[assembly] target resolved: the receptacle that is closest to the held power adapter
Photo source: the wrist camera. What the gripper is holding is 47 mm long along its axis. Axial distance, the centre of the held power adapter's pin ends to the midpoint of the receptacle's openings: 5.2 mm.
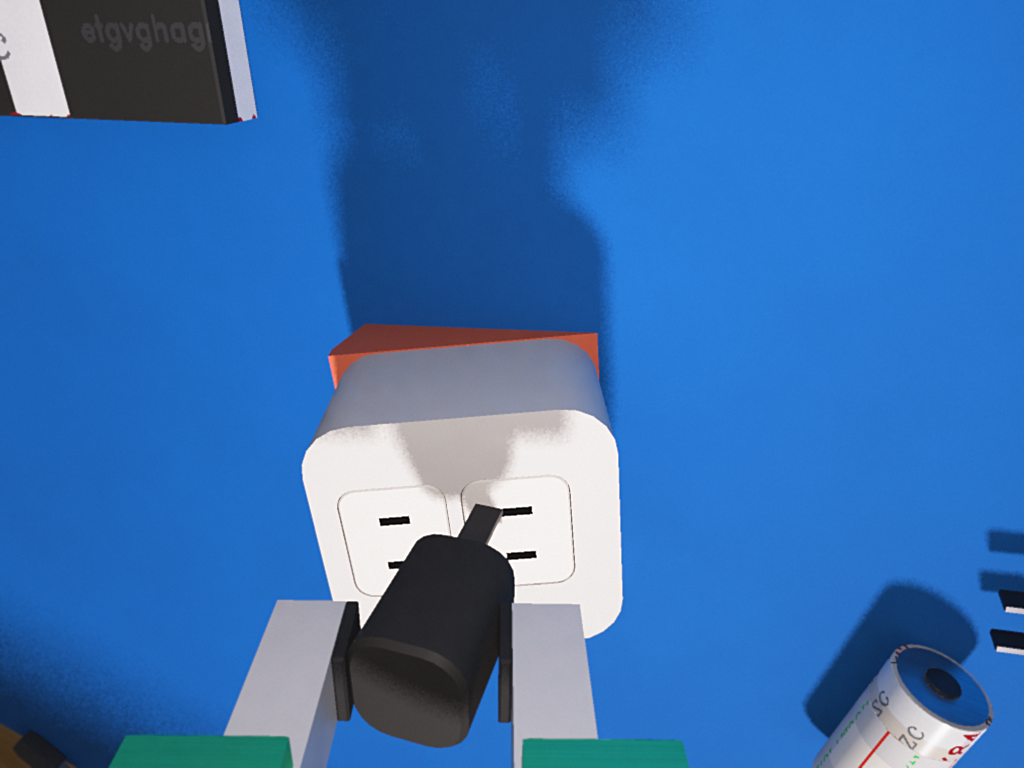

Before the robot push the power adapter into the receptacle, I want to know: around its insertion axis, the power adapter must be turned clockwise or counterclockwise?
Counterclockwise
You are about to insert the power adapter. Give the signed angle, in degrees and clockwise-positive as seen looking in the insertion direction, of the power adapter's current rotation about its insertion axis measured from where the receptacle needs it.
+6.4°
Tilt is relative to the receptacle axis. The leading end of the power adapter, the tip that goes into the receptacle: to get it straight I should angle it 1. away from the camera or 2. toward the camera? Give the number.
1
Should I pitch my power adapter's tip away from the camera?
Yes.
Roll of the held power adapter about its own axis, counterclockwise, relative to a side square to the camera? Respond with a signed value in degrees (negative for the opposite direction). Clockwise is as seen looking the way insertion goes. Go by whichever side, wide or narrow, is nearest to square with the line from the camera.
20.4
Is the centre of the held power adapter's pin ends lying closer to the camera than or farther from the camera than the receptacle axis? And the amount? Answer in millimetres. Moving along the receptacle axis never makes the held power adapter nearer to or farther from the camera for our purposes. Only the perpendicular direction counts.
closer, 4.9 mm
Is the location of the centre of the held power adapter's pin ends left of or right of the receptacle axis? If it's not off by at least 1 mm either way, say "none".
left
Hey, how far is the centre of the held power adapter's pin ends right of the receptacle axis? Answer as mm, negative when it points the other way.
-6.8
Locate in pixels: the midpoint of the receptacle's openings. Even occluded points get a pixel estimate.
(519, 533)
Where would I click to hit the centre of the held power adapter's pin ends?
(489, 530)
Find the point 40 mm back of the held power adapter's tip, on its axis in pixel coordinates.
(420, 668)
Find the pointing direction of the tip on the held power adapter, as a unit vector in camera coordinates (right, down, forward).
[0.28, -0.45, 0.85]
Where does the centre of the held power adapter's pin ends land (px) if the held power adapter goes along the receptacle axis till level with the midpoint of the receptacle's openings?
(490, 516)
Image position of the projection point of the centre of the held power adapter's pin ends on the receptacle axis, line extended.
(519, 547)
